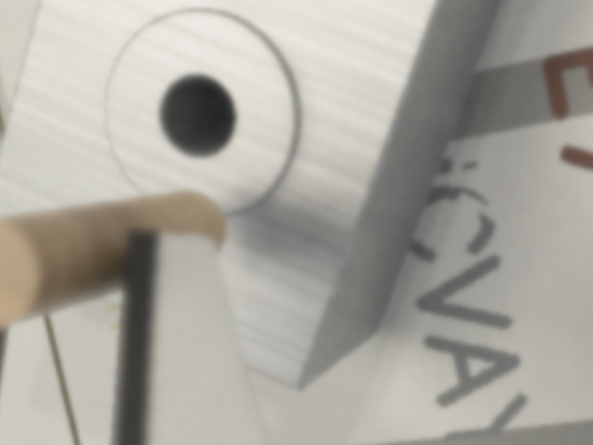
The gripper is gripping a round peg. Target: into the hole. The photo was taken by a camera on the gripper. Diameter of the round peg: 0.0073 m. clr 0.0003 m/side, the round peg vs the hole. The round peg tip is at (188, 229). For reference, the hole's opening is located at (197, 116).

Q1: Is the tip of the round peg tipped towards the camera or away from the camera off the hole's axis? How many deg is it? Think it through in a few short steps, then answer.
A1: If it were straight, the round peg would be seen about 26° from end-on
It's seen about 18° from end-on
Its back end leans 26 - 18 = 8° towards the camera, so its tip points away from the camera
=> Away, 8°
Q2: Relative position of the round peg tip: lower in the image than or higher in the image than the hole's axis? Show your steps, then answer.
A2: Tip at (188, 229), hole at (197, 116)
Gap along the axis ≈ 8.4 mm
Pushed straight in, it lands at (222, 215)
Its miss has a component of 102.0 px down in the image
Scale that way ≈ 10.35 px/mm
Offset = 102.0 / 10.35 = 9.9 mm
=> Lower
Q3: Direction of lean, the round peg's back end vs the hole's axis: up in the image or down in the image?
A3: Up
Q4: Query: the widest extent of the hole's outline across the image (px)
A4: 82 px
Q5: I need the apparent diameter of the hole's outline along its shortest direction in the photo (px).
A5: 73 px
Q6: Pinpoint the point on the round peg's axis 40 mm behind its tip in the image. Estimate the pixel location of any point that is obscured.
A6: (16, 268)
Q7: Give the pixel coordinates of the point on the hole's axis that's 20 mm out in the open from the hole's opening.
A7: (105, 140)
